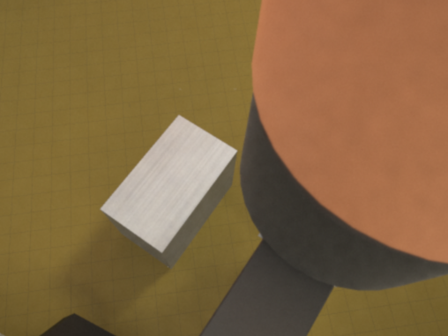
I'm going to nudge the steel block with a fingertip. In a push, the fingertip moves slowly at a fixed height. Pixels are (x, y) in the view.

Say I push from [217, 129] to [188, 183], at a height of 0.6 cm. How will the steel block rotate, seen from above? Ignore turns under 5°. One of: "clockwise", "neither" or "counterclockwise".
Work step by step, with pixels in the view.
In the view, it goes mostly down.
The center of mass is at [175, 195]. Projected to the push's height, it's at [177, 205].
The push's line passes through the center of mass.
Pushing down, through the center of mass, slides it with almost no turn.
Answer: neither
